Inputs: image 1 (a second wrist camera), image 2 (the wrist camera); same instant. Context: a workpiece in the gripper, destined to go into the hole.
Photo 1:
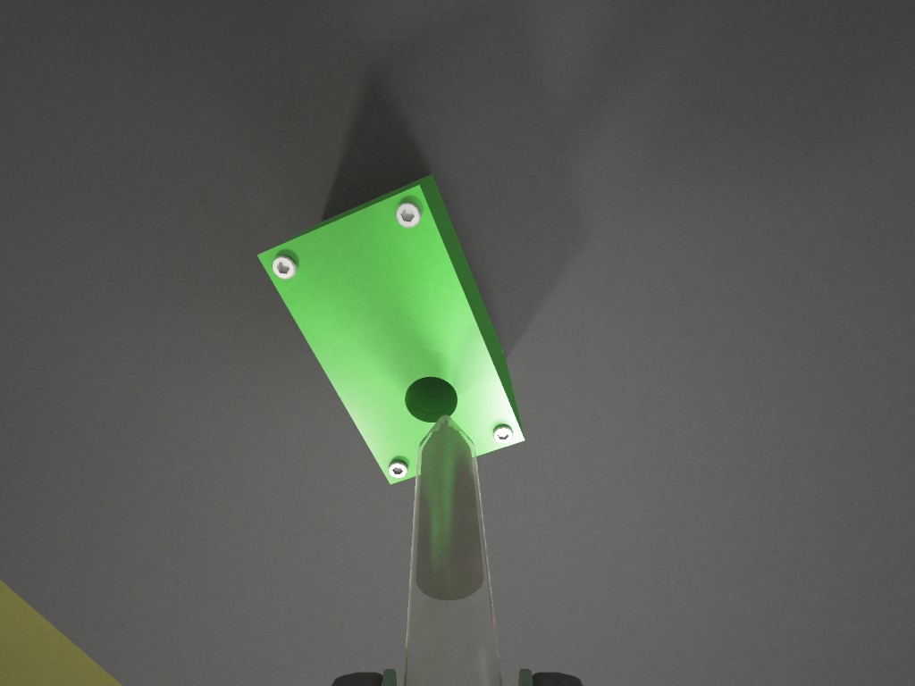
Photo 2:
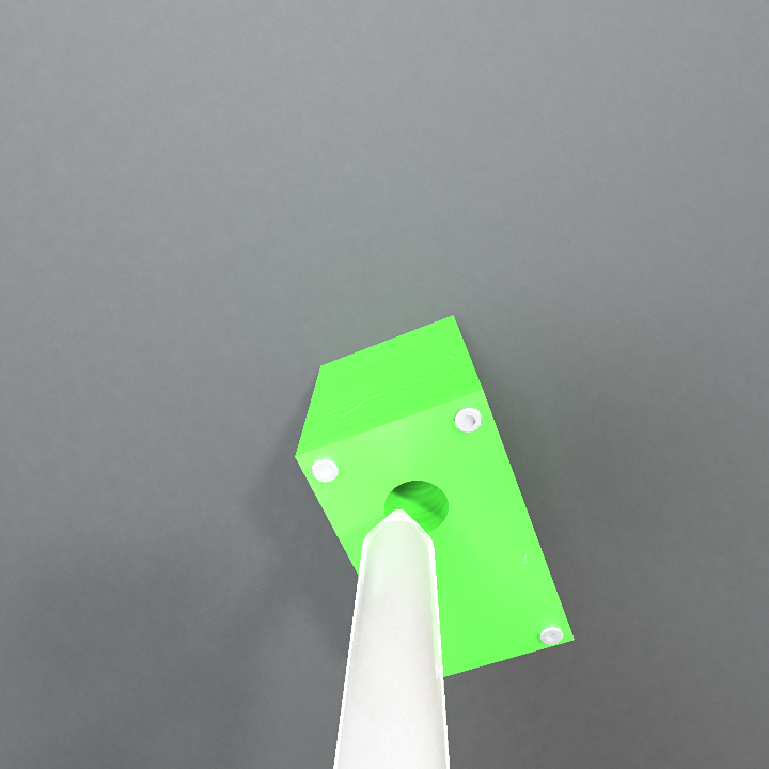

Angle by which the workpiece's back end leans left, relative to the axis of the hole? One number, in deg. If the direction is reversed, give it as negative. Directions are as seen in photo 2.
+2

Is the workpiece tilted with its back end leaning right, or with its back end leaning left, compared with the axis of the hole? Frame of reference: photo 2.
left

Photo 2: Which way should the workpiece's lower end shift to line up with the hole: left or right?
right

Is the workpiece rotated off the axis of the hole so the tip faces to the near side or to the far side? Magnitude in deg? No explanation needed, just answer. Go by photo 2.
4° to the far side

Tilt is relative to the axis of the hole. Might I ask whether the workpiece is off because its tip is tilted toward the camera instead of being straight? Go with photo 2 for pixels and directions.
No

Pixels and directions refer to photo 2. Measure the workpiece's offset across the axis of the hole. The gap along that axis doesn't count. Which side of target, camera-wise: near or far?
Near.

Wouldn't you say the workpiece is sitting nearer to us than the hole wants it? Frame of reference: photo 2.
Yes
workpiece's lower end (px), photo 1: (445, 420)
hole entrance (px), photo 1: (431, 400)
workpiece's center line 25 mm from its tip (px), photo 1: (447, 483)
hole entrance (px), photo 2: (416, 507)
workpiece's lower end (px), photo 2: (399, 516)
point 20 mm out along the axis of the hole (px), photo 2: (421, 562)
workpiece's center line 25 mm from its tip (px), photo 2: (397, 586)
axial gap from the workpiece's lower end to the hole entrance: 7.1 mm
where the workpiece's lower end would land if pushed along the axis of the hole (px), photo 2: (398, 499)
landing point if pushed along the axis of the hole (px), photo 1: (446, 407)
